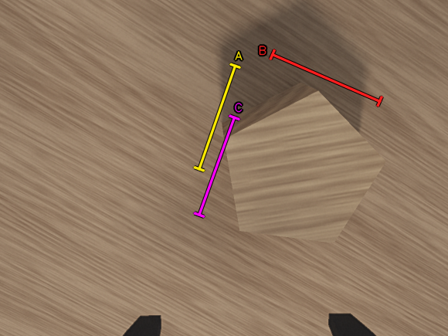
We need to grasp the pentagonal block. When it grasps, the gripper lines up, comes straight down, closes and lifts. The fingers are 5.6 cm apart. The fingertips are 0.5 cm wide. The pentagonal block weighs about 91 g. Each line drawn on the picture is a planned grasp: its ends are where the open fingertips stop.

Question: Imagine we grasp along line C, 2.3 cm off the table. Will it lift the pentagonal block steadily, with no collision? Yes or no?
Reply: No
